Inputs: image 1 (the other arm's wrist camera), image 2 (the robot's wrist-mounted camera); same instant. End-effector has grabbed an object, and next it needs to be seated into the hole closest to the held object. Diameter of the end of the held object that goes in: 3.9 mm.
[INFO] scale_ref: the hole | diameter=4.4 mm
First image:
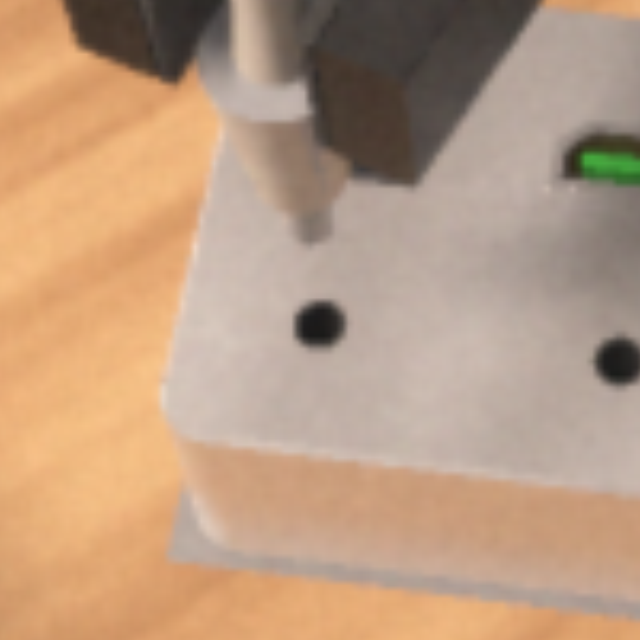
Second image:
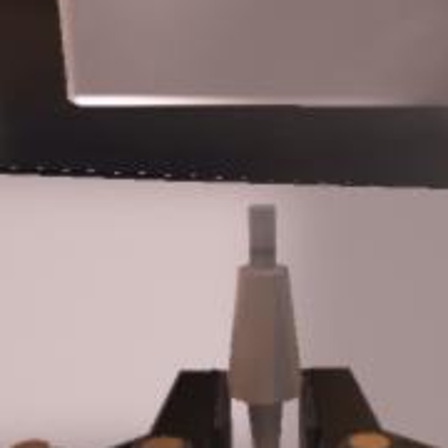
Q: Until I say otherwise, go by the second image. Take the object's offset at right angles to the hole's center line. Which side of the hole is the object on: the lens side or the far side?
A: the lens side
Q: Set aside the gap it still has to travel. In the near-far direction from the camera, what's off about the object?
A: It's too near the camera.
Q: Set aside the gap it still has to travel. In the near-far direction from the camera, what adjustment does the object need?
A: Move it farther from the camera.
